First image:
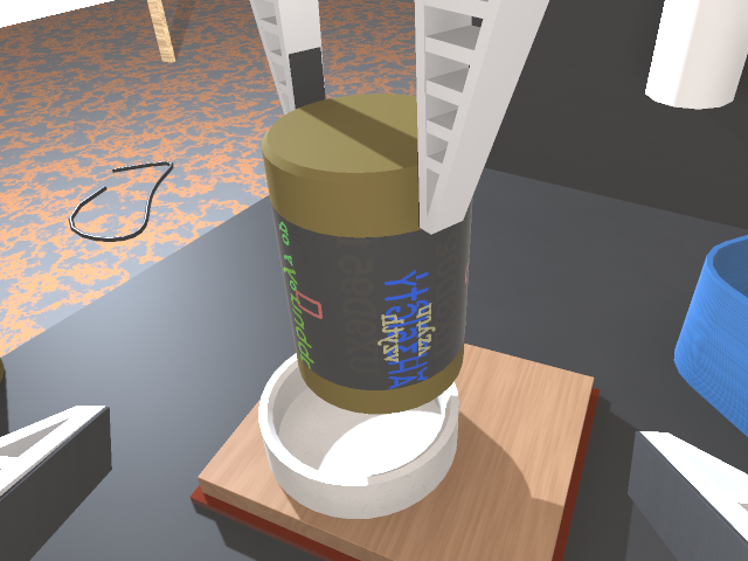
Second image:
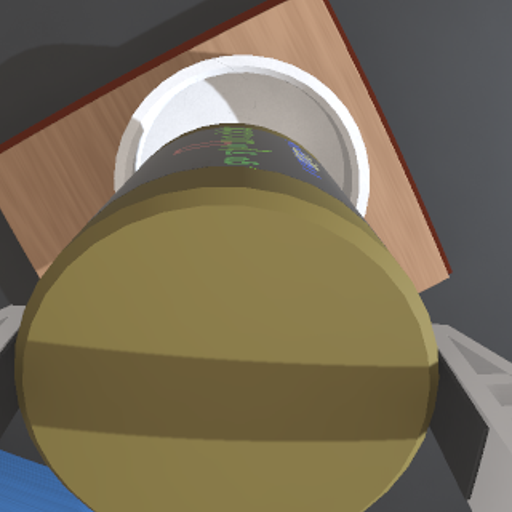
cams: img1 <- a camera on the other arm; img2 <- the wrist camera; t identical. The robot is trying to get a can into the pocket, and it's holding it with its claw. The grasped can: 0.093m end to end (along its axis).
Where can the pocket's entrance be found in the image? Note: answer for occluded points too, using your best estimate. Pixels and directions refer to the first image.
(358, 399)
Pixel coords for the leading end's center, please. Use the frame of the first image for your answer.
(380, 354)
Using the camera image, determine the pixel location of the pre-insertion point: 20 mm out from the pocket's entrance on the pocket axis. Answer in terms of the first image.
(355, 363)
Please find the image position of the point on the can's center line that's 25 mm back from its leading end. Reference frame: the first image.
(377, 304)
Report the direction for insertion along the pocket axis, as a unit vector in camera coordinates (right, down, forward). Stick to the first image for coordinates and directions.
[0.05, 0.81, 0.59]
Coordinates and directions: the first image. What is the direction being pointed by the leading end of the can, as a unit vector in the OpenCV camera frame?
[0.05, 0.81, 0.59]
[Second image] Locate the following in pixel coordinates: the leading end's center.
(232, 235)
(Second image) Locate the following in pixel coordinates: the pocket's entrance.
(242, 185)
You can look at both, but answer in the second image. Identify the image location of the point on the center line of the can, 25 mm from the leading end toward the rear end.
(231, 262)
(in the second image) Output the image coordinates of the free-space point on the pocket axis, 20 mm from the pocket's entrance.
(242, 199)
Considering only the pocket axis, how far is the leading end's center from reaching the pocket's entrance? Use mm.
21 mm
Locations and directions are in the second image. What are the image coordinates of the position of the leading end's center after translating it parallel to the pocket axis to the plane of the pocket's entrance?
(233, 217)
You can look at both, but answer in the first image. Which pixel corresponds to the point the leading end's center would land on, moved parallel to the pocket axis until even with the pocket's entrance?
(382, 390)
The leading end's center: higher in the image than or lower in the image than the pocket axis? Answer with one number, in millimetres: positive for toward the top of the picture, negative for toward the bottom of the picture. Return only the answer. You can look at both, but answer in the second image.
-10
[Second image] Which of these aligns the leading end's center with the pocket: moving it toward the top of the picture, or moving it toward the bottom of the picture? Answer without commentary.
Up
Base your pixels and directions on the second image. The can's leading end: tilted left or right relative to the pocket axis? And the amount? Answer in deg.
0°
